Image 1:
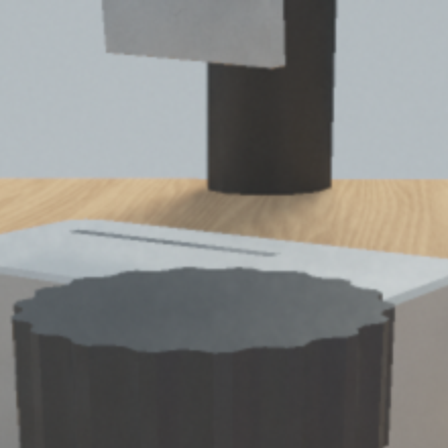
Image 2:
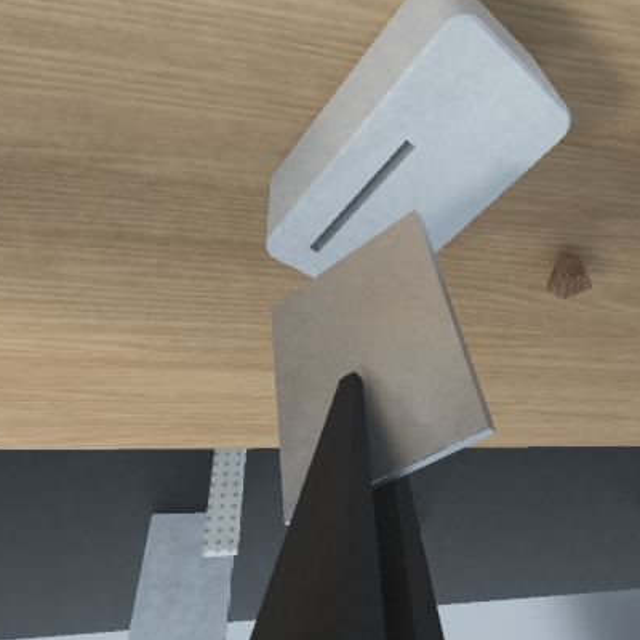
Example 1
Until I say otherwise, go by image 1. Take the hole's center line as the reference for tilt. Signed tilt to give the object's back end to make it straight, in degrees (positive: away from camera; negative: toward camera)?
+5°
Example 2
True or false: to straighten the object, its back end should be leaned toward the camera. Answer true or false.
false
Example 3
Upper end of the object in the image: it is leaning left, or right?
left
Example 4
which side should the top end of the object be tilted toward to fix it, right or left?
right
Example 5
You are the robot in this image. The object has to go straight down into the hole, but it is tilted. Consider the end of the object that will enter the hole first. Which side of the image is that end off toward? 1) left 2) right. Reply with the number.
2
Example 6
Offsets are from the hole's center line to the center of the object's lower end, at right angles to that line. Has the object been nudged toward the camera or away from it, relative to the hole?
Away from it
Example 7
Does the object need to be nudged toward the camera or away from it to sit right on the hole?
Toward it
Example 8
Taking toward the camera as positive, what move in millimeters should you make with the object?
8.2 mm
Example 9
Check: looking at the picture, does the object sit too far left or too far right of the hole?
Too far right
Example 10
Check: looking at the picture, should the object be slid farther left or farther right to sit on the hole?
Farther left
